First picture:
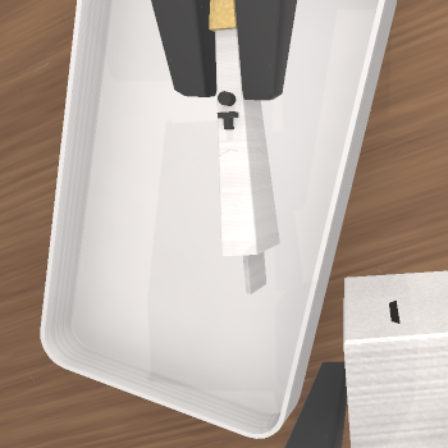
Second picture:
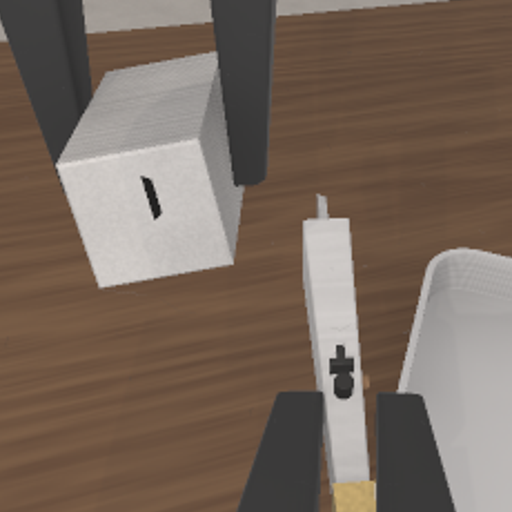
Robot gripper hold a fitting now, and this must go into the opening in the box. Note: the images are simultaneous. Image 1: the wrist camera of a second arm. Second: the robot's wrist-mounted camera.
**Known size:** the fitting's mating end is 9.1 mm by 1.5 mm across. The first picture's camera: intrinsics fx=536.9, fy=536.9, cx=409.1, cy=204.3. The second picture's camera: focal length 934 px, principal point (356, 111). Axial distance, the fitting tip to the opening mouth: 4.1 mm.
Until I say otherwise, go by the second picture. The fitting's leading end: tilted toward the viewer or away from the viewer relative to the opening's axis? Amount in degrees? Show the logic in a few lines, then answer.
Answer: Leading end at (321, 210)
50 mm back along its center line: (348, 471)
If it were straight, that would be at (325, 403)
The difference has a component of 75.4 px away from the viewer
At about 5.85 px/mm, that's 75.4 / 5.85 = 12.9 mm
Its rear end leans asin(12.9 / 50) = 15° that way, so its leading end points toward the viewer
=> 15° toward
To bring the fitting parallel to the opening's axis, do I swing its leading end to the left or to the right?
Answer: right
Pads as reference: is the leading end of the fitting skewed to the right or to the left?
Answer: left
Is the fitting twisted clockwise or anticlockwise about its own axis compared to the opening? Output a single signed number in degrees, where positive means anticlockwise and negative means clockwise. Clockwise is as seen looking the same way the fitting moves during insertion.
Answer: -11
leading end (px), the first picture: (255, 289)
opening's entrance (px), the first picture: (394, 311)
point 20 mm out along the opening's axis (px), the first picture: (391, 226)
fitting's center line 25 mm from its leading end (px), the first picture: (246, 175)
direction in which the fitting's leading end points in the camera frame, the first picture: [0.06, 0.99, 0.09]
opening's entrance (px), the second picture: (152, 197)
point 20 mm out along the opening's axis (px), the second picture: (133, 258)
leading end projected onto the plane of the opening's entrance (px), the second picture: (321, 199)
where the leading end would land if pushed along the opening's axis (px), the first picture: (258, 305)
